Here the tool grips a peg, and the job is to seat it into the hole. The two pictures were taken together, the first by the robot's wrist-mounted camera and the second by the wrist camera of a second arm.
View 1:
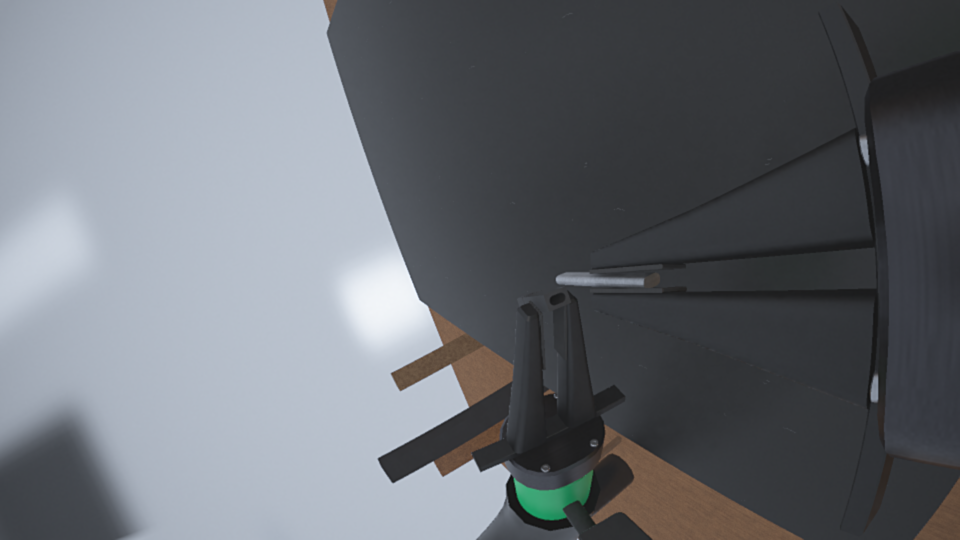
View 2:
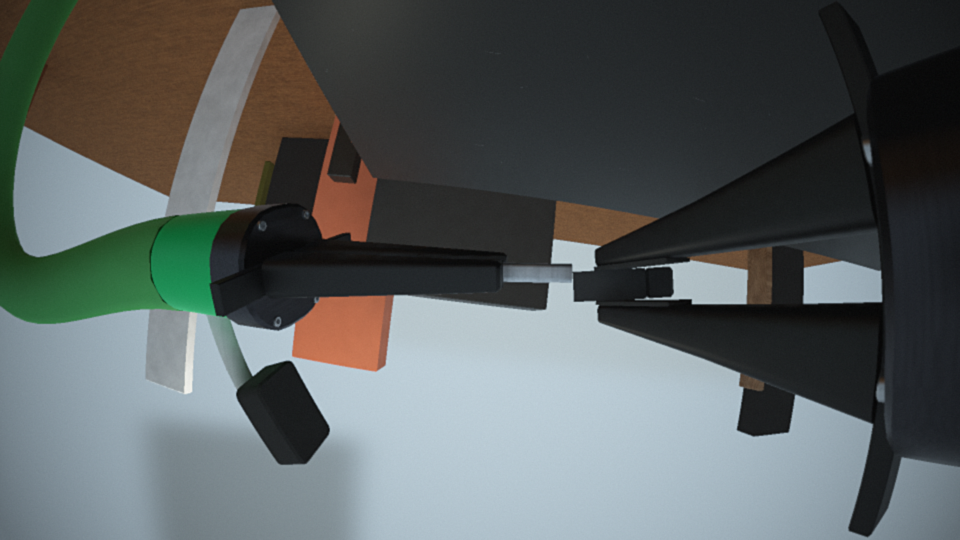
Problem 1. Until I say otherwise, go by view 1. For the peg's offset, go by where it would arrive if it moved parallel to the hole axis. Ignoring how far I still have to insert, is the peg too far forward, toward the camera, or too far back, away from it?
It's too far back.
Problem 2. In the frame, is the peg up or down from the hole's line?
It's up from the line in the frame.
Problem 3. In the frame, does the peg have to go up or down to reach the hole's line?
It has to go down in the frame.
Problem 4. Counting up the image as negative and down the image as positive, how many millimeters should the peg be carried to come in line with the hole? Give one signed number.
+8.3 mm
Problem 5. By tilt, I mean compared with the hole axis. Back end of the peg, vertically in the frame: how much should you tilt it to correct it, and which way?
7°, up
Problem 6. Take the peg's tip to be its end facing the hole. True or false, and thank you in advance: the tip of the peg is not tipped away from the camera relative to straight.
True
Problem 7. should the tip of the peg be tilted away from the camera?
yes
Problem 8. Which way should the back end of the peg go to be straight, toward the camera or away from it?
Toward the camera, by 5°.
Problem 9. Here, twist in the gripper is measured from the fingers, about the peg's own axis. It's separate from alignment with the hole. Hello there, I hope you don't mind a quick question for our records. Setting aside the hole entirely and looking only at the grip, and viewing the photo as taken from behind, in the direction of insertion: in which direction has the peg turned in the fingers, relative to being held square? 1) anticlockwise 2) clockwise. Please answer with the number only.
1
